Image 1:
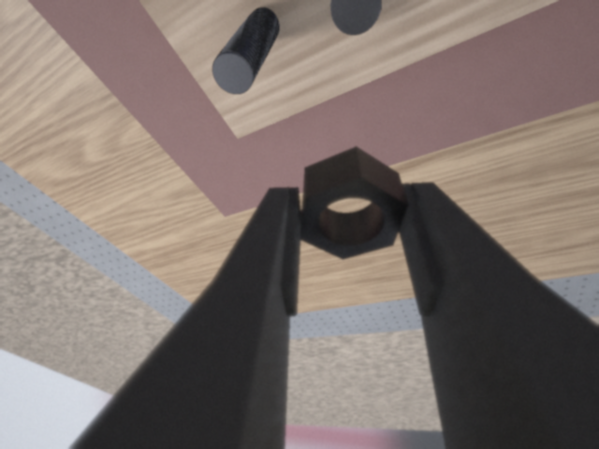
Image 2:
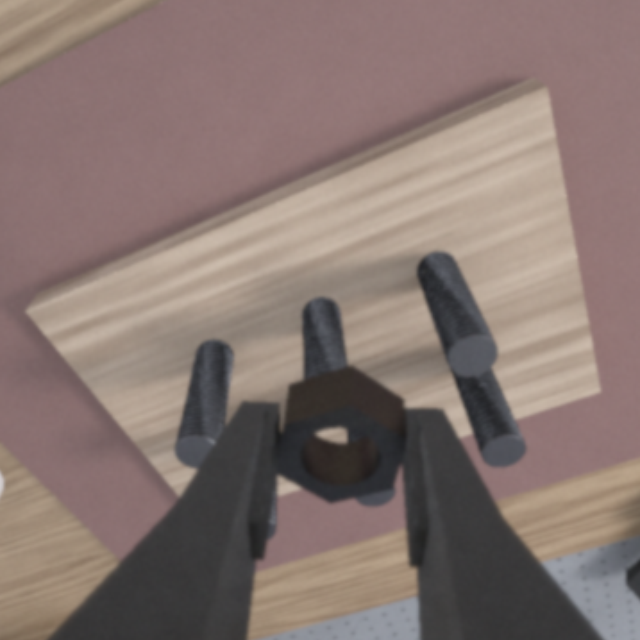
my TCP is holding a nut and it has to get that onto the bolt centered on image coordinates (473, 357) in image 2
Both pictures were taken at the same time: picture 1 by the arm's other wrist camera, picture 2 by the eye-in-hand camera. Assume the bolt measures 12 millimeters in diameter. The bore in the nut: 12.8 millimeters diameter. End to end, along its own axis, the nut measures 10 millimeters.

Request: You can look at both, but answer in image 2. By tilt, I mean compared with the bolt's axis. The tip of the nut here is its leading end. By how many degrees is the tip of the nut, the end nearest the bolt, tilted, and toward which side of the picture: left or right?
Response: 5° to the right

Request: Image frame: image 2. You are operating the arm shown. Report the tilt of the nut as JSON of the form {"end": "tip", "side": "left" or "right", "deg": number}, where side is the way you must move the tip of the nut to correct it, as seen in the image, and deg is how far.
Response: {"end": "tip", "side": "left", "deg": 5}

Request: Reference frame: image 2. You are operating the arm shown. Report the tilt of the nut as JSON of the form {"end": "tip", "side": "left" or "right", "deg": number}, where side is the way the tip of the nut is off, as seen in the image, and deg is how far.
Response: {"end": "tip", "side": "right", "deg": 5}

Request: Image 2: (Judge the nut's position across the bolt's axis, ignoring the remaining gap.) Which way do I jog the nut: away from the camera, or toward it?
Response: away

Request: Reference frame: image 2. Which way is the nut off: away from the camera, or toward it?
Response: toward

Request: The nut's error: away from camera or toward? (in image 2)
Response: Toward the camera.

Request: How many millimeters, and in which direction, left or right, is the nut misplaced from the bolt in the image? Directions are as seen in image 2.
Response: 27.3 mm, left
